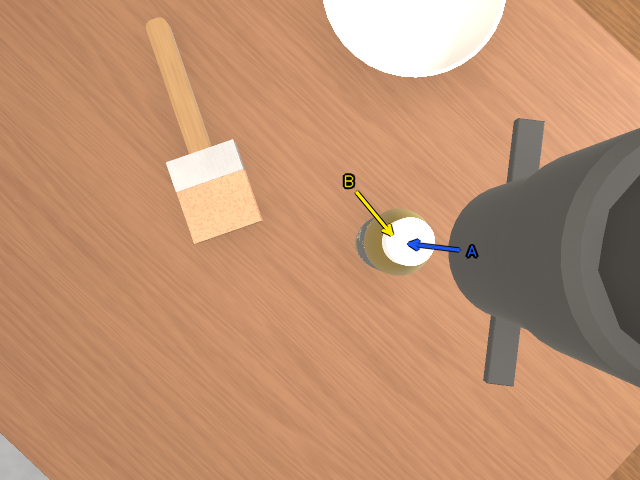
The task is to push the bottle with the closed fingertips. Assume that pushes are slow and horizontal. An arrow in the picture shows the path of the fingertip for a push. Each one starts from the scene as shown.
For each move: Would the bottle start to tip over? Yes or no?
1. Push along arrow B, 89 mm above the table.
Yes
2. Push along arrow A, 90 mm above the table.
Yes
